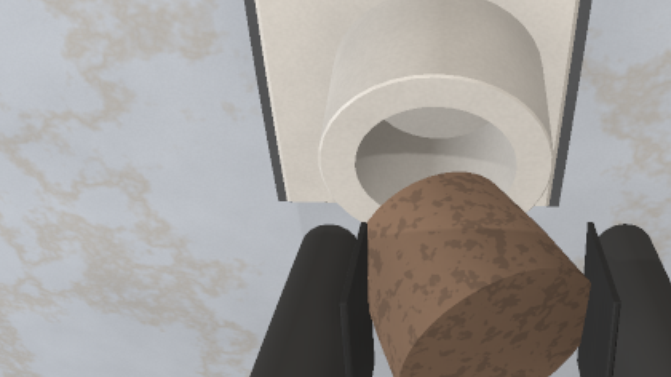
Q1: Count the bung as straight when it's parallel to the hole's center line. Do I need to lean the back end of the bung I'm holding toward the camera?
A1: No.
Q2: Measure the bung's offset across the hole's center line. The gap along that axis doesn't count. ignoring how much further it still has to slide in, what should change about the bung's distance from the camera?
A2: make it farther
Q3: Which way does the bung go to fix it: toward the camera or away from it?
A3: Away from the camera, 7 mm.
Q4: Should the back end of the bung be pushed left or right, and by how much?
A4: Left, 25°
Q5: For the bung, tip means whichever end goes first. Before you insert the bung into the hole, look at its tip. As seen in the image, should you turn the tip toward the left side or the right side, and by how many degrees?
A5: The right side, 25 degrees
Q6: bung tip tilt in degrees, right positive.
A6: -25
